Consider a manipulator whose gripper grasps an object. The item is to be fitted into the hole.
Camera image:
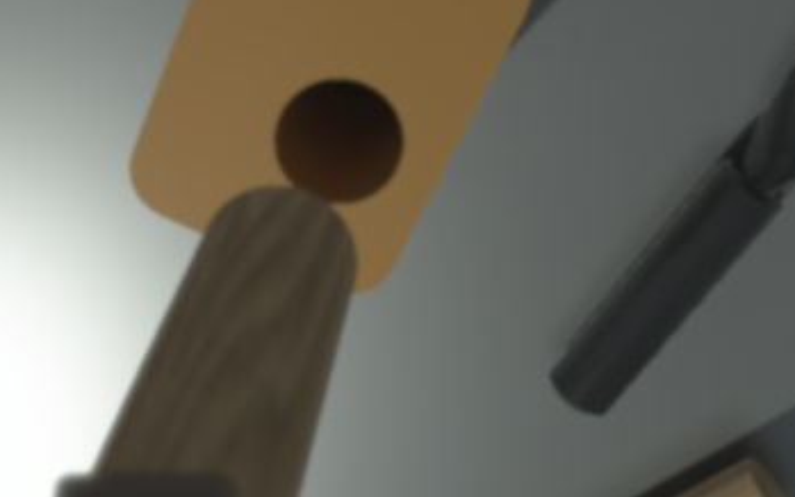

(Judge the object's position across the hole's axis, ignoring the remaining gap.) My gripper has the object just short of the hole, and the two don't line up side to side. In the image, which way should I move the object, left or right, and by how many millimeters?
Right, 2 mm

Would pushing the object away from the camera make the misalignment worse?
No

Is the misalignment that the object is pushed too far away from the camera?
No
